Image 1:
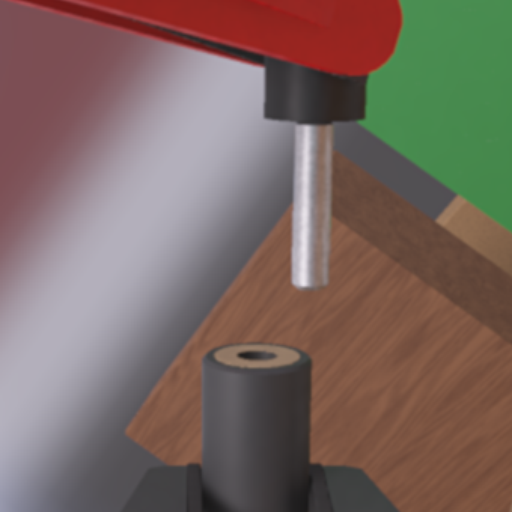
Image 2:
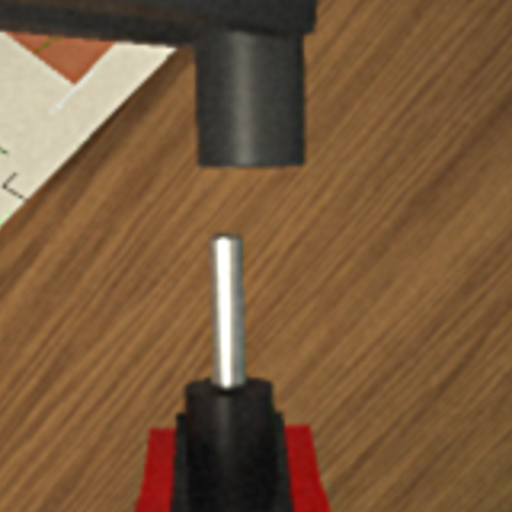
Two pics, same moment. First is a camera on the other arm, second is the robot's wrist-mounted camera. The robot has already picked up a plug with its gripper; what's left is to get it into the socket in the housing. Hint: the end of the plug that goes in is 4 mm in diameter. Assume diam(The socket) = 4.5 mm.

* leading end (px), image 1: (310, 288)
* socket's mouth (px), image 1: (257, 355)
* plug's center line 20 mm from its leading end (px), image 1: (314, 98)
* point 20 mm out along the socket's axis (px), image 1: (259, 172)
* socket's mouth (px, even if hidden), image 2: (251, 166)
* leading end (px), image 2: (225, 233)
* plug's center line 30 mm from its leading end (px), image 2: (231, 485)
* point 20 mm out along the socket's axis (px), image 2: (255, 345)
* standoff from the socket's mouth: 7.7 mm
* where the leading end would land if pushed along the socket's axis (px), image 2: (223, 165)
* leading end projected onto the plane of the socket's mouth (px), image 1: (308, 358)
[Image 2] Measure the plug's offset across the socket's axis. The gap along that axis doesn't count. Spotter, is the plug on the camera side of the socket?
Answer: No
